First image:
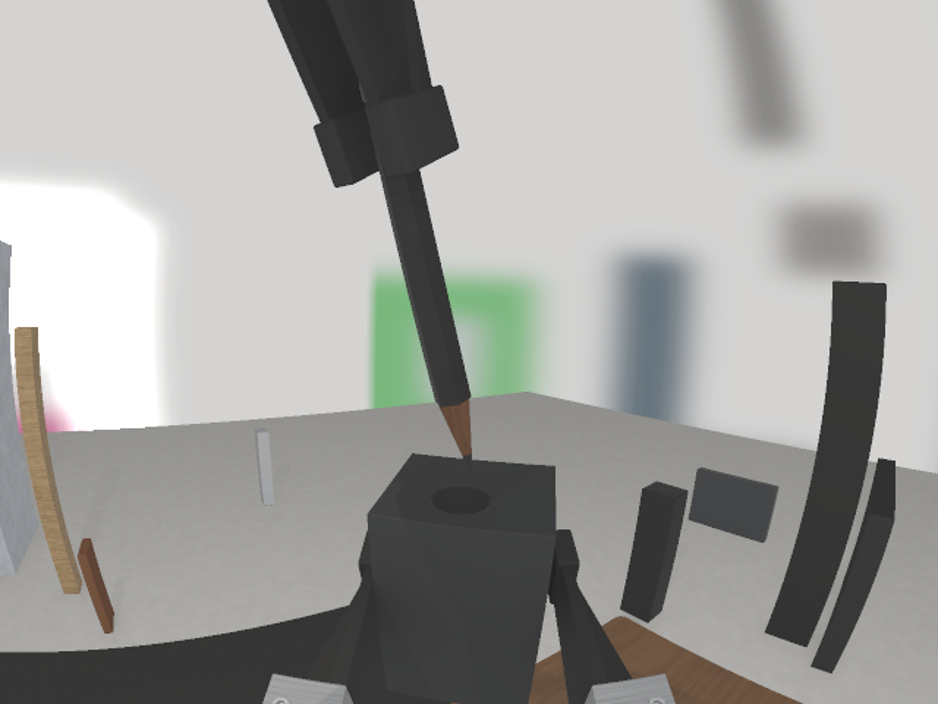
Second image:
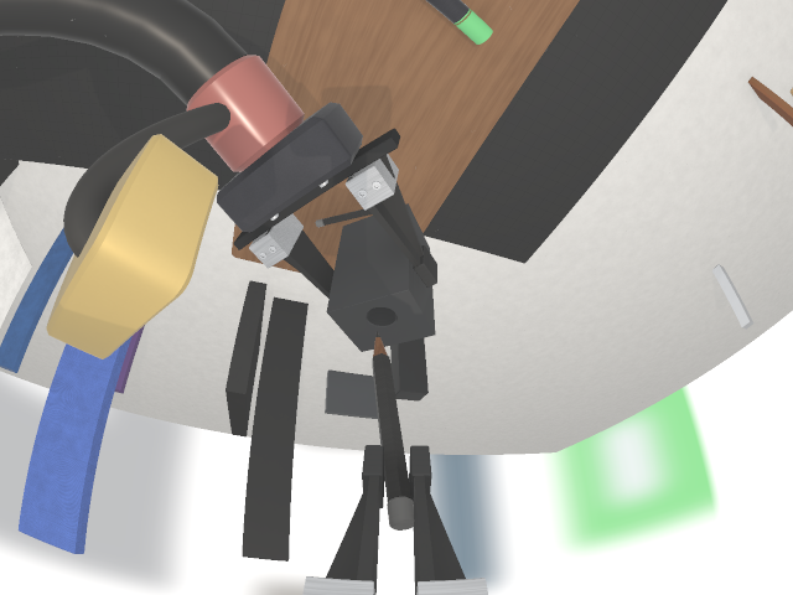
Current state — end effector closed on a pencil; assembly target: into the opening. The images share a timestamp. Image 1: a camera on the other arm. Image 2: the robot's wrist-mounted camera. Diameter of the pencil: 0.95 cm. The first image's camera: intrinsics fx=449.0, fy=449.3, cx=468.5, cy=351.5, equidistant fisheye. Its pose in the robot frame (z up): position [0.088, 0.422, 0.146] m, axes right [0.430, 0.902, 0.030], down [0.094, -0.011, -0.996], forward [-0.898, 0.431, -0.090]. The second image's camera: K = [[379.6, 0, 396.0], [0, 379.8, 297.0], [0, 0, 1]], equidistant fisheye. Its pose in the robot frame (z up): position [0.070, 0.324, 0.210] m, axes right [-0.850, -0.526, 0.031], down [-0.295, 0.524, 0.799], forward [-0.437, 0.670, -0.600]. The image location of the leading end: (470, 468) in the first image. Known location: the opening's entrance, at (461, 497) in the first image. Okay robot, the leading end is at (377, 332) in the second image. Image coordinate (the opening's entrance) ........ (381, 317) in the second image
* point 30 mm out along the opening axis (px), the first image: (463, 394)
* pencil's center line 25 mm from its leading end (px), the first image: (449, 384)
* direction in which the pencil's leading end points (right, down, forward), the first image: [0.21, 0.93, 0.29]
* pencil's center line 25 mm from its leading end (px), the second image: (381, 365)
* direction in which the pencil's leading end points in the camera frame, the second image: [-0.12, -0.58, 0.81]
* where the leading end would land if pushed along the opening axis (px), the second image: (378, 319)
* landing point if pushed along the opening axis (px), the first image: (469, 497)

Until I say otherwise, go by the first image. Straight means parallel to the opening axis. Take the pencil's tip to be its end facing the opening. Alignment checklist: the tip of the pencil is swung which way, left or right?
right

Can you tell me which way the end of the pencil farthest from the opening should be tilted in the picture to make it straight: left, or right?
Right

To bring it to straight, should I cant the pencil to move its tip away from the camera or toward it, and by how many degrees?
Tip toward the camera, 7°

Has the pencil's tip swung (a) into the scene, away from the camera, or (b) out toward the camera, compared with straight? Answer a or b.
a

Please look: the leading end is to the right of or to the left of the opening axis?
right

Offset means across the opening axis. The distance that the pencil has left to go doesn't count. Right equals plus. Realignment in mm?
-2 mm

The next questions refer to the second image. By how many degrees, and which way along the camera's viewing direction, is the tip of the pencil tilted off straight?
13° away from the camera

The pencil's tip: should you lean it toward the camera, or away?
toward
